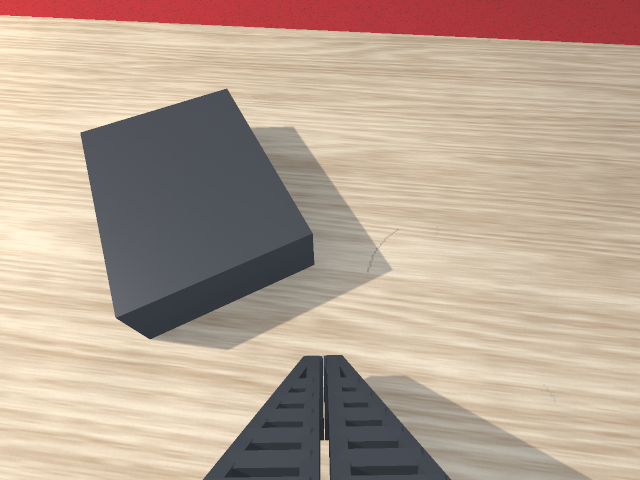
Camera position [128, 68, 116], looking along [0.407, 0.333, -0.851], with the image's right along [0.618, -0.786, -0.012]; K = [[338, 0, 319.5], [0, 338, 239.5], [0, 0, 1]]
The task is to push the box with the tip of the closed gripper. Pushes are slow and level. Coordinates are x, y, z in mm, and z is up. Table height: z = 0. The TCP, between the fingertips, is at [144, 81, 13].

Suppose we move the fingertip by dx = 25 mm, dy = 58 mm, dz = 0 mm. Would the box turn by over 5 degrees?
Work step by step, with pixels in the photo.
The push goes from [323, 365] to [243, 212].
In the photo, it goes mostly up.
The center of mass is at [193, 196].
The push's line passes right of the center of mass.
Pushing up, right of the center of mass, turns it counterclockwise.
Answer: Yes
